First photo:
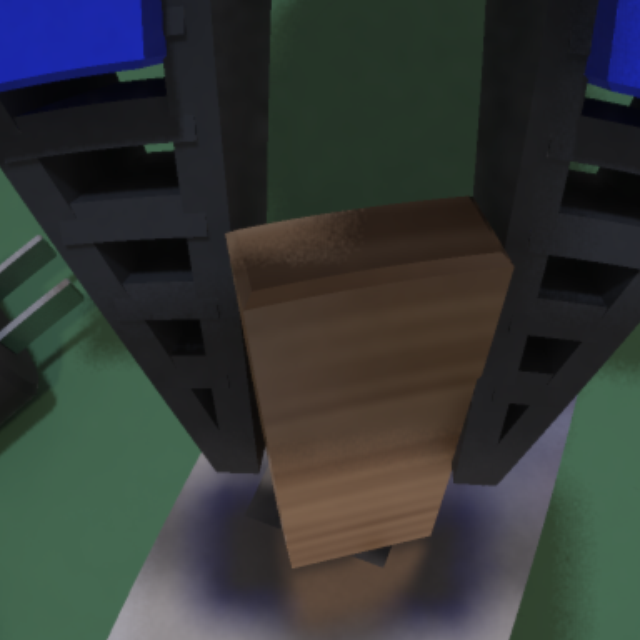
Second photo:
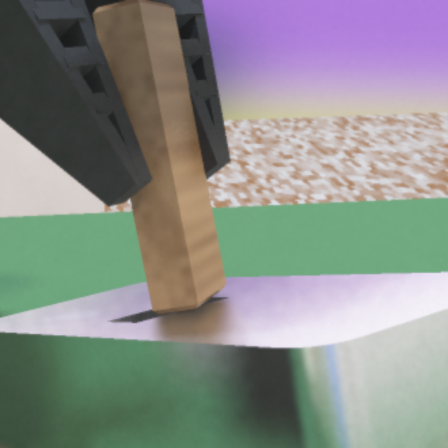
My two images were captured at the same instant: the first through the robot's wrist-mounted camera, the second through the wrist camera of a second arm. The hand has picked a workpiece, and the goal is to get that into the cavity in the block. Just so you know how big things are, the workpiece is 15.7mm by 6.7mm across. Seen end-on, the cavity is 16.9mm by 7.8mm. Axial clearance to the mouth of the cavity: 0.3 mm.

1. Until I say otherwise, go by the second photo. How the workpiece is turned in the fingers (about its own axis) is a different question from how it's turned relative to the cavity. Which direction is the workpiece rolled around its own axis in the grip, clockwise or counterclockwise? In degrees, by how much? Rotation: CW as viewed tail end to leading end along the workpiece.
17.4 degrees counterclockwise
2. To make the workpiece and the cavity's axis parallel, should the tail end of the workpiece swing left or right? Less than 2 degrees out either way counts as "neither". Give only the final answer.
neither
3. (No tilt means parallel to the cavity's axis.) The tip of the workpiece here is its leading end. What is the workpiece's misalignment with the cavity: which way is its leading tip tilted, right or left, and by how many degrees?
Right, 1.5 degrees
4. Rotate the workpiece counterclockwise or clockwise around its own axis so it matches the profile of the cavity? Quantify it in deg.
35.8 degrees clockwise
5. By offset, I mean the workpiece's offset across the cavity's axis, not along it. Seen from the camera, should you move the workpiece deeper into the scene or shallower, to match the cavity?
Shallower
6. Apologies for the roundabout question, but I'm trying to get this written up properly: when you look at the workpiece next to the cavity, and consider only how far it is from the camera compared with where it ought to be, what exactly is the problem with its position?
It's too far from the camera
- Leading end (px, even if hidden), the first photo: (354, 527)
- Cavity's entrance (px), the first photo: (325, 511)
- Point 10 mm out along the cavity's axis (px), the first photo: (325, 471)
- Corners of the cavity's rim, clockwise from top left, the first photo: (271, 458), (406, 507), (383, 568), (244, 515)
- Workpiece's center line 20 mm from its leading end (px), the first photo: (358, 433)
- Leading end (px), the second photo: (191, 301)
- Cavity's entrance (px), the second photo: (168, 309)
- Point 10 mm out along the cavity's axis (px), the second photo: (157, 240)
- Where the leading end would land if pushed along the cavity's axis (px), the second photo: (192, 303)
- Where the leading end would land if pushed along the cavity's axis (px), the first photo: (354, 528)
